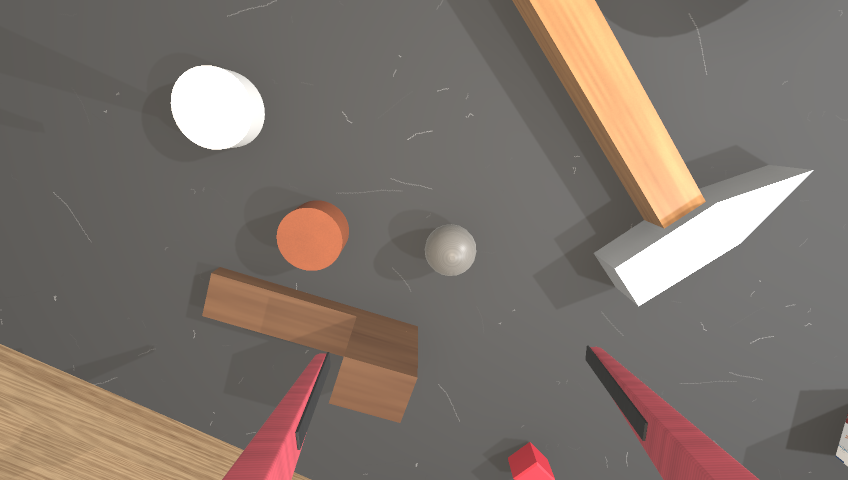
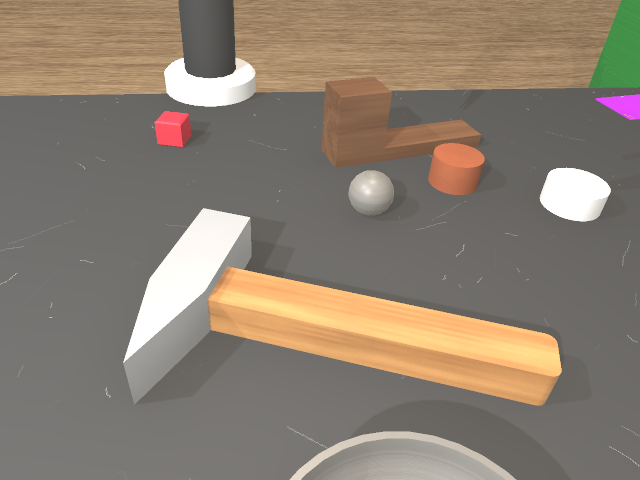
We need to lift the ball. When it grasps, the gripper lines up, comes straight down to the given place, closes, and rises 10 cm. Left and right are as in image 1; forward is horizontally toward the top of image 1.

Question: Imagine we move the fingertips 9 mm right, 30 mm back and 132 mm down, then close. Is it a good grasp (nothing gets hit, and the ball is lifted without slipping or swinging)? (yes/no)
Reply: no

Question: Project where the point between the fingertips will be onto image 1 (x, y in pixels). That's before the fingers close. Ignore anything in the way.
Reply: [452, 282]

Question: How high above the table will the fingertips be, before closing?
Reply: 21 mm
